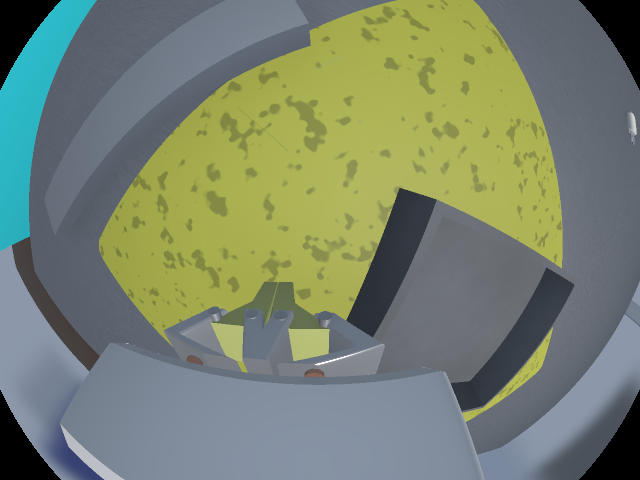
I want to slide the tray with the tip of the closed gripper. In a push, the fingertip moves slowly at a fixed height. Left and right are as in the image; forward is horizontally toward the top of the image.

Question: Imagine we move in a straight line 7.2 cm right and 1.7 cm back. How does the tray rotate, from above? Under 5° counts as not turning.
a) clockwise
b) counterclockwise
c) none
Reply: c

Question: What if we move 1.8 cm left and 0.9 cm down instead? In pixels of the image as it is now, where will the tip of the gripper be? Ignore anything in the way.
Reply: [249, 290]

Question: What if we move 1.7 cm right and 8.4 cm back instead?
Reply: [317, 396]

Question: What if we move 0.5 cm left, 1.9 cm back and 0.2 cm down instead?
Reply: [275, 329]
